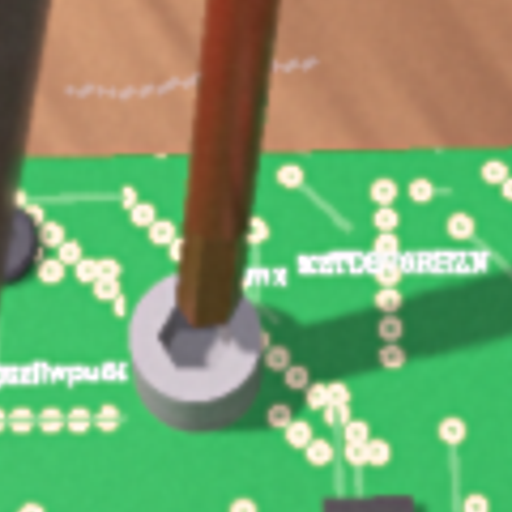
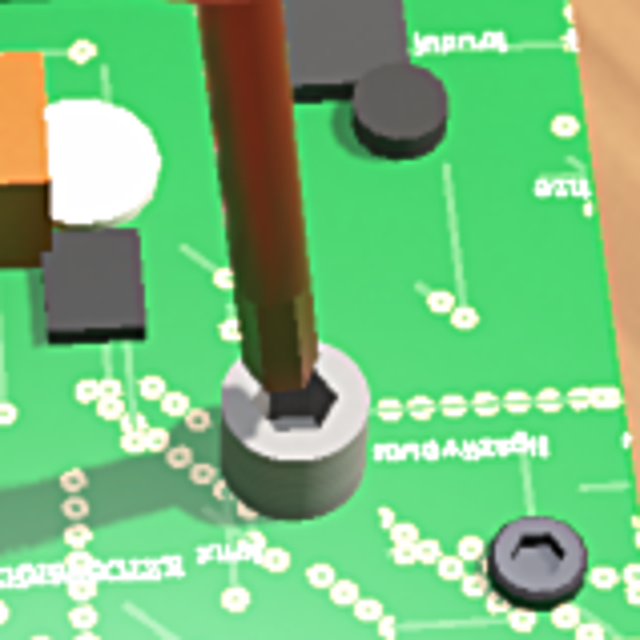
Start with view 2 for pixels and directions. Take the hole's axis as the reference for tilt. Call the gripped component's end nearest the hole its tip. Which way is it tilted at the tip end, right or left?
right

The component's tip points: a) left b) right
b

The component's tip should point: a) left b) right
a

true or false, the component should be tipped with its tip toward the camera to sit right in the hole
true

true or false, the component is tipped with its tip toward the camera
false

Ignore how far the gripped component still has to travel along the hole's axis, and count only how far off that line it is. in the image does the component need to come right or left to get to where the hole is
right

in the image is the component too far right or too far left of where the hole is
too far left

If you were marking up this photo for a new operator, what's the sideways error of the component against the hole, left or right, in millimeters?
Left, 0.7 mm
